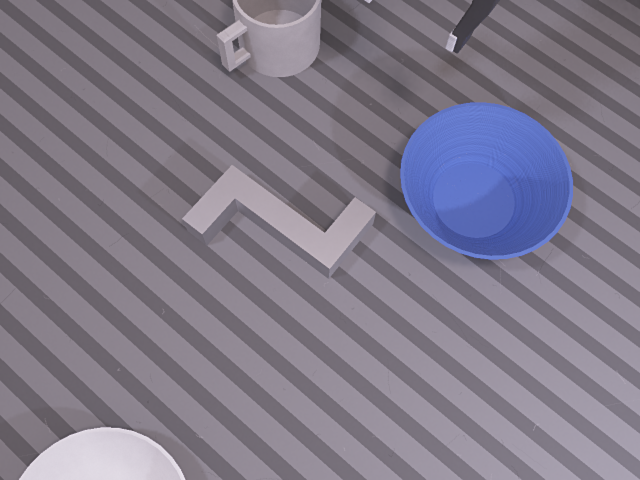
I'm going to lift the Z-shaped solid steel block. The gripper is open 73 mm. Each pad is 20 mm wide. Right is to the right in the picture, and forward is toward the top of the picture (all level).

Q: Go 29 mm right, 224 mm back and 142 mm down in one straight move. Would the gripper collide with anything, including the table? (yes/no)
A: no
